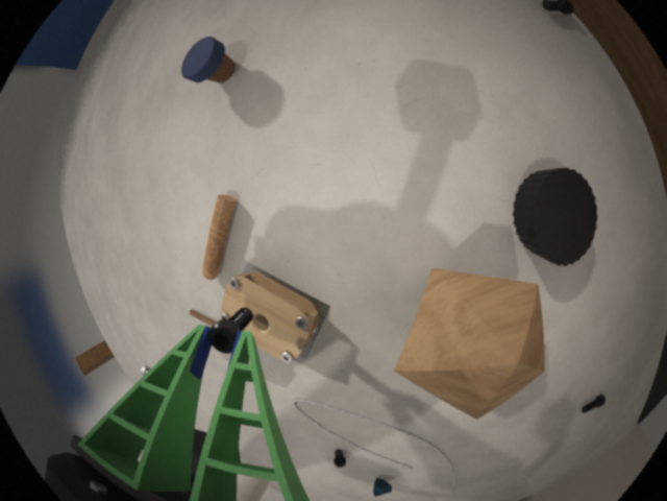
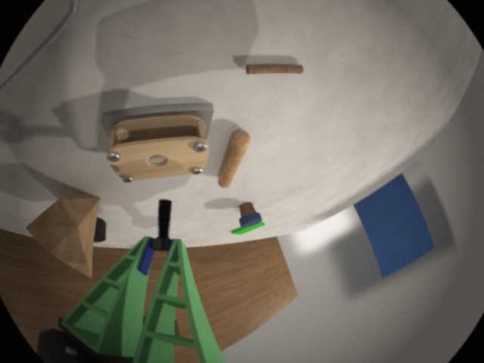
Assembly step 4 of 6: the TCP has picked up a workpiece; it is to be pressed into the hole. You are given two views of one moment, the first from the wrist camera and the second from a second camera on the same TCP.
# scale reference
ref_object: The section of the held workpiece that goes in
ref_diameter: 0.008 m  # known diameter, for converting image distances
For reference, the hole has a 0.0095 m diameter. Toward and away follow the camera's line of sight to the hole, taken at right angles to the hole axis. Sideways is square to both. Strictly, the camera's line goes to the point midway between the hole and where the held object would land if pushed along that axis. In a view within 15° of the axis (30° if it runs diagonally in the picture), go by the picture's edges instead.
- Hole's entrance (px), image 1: (260, 323)
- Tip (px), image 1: (245, 314)
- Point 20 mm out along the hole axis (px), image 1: (240, 338)
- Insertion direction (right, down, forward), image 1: [0.20, -0.10, 0.97]
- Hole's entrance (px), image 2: (156, 161)
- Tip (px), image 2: (165, 200)
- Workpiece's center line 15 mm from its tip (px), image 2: (163, 228)
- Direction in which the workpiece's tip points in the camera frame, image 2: [-0.04, -0.94, 0.33]
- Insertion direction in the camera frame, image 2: [-0.26, -0.91, 0.33]
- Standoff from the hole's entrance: 17.7 mm
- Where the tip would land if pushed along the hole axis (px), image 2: (163, 171)
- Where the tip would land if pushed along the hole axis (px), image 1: (263, 303)
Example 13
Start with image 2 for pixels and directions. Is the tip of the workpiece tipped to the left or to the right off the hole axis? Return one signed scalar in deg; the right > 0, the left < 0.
11
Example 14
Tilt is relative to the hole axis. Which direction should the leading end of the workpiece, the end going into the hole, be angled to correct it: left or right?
left
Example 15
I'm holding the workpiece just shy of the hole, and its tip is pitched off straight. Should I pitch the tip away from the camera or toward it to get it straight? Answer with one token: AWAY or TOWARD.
AWAY
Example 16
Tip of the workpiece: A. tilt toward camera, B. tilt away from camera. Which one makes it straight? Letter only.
B
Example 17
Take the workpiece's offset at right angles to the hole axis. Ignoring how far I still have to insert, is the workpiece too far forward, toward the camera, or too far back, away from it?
It's too far back.
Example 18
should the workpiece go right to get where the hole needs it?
no
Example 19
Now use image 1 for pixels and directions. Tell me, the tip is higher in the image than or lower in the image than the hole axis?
Higher
